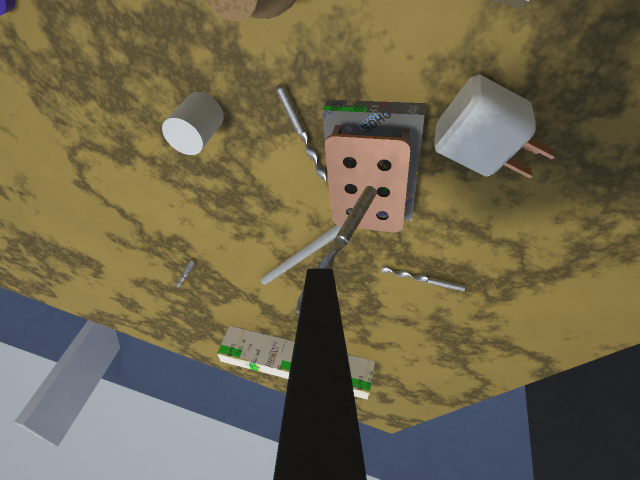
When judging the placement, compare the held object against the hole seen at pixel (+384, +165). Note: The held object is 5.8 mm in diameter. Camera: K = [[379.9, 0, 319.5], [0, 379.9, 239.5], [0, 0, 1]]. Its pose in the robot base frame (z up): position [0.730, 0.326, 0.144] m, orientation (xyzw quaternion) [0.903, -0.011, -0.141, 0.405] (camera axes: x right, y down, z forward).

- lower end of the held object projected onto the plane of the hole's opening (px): (381, 151)
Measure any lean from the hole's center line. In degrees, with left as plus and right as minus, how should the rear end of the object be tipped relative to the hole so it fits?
-15°
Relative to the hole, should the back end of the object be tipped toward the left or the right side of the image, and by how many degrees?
Toward the right side, 15 degrees
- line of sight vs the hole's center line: 38°
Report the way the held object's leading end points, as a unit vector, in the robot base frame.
[0.31, 0.21, -0.93]
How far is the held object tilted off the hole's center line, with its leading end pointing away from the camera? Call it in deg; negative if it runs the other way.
-16
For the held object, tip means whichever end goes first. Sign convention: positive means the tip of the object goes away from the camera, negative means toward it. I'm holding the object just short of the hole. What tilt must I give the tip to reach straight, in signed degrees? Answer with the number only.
16
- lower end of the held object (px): (371, 189)
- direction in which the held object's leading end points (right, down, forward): [0.49, -0.80, 0.35]
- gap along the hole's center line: 27.7 mm
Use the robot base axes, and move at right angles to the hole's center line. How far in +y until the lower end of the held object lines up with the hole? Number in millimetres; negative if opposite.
-7.8
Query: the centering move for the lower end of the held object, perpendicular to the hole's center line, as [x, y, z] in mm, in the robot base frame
[1.5, -7.8, 0.0]
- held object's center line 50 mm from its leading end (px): (314, 285)
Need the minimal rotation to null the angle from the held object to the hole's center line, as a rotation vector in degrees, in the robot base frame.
[-13, 18, 0]
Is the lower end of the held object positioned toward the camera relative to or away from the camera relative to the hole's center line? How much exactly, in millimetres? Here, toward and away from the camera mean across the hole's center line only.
toward, 7.4 mm
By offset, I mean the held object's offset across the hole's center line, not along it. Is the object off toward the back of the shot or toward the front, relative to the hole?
Toward the front
